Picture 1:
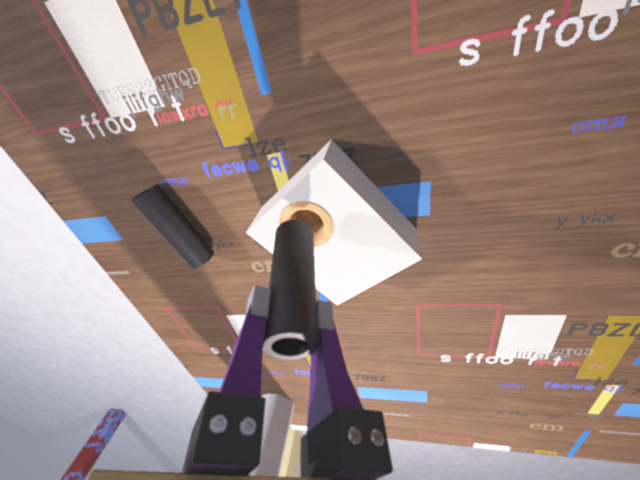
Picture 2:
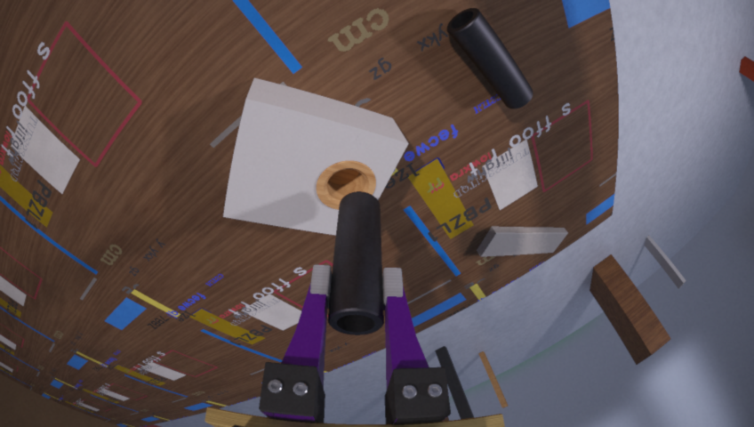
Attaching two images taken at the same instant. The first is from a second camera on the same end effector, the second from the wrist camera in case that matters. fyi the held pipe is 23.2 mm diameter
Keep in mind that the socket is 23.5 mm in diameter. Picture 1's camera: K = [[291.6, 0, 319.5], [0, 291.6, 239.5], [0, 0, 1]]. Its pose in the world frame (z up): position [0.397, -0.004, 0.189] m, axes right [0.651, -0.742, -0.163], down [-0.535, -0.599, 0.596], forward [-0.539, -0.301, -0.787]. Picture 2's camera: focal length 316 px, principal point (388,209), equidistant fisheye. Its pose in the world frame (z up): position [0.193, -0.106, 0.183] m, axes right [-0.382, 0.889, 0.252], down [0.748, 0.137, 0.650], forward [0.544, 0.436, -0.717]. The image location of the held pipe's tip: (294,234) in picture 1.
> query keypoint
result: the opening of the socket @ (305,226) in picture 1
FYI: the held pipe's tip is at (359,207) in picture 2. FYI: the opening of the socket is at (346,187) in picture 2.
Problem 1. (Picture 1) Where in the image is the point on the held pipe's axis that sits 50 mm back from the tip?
(291,303)
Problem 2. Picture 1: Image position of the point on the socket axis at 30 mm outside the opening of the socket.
(295,255)
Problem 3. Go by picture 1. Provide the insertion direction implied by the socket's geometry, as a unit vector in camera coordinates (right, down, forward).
[0.16, -0.60, 0.79]
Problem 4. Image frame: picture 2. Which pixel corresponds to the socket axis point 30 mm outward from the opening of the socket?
(355,221)
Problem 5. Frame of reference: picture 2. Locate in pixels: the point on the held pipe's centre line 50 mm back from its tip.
(356,280)
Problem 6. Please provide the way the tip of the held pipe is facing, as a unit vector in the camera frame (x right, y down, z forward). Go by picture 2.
[-0.04, -0.66, 0.75]
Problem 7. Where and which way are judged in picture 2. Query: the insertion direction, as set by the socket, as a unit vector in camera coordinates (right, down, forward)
[-0.25, -0.65, 0.72]
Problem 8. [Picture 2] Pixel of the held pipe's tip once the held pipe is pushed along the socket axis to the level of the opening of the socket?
(354,190)
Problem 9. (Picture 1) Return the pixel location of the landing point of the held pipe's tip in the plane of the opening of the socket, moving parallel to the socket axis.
(300,220)
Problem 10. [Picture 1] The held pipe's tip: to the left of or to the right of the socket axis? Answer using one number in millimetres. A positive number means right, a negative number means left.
-4.7
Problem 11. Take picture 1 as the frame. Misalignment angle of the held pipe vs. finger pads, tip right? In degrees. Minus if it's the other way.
0
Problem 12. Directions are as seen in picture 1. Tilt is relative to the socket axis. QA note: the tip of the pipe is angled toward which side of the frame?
Left
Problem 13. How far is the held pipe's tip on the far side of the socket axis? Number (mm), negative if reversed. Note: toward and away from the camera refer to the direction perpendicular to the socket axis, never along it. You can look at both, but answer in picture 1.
-3.1
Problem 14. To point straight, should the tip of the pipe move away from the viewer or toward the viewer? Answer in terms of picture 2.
toward
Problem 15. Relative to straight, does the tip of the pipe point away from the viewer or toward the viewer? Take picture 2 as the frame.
away
